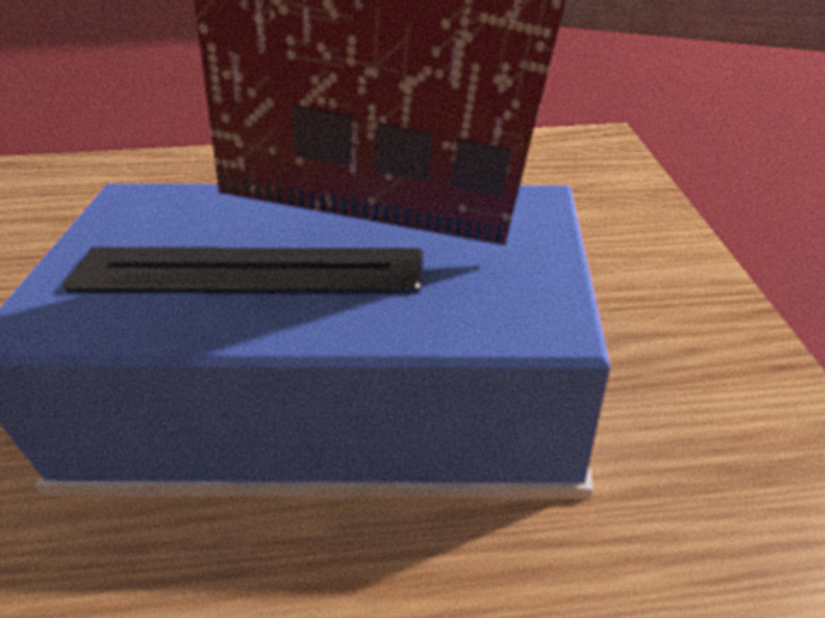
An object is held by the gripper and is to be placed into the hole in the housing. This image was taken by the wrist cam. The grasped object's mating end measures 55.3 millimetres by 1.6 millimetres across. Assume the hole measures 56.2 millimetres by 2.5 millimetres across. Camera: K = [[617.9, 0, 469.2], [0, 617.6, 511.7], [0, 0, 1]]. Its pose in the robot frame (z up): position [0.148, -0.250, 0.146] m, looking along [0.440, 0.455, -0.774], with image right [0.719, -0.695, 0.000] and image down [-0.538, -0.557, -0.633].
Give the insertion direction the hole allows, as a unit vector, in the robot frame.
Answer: [0.00, 0.00, -1.00]

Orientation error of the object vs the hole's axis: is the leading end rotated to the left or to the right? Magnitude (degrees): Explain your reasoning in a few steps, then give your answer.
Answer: Leading end at (367, 219)
30 mm back along its center line: (378, 34)
If it were straight, that would be at (342, 28)
The difference has a component of 33.1 px to the right
At about 6.33 px/mm, that's 33.1 / 6.33 = 5.2 mm
Its back end leans asin(5.2 / 30) = 10° that way, so its leading end points to the left
Answer: 10° left

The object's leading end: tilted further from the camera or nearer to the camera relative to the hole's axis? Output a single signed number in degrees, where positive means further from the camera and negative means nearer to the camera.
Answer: 4

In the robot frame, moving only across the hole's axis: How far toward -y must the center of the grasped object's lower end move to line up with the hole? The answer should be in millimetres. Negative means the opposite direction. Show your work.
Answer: Move to the right ≈ -24.4 mm, along [0.88, -0.48, 0.00]
Move further from the camera ≈ 1.7 mm, along [0.48, 0.88, 0.00]
y: -24.4 × -0.48 + 1.7 × 0.88 = 13.2 mm
Answer: -13.2

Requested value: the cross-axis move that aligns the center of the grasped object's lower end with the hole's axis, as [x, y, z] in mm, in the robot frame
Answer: [-20.6, 13.3, 0.0]

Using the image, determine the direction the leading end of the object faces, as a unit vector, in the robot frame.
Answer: [-0.12, 0.15, -0.98]
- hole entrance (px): (248, 265)
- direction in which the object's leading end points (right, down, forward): [-0.19, 0.60, 0.77]
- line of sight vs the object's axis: 62°
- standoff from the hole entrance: 6.9 mm
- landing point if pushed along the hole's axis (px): (371, 253)
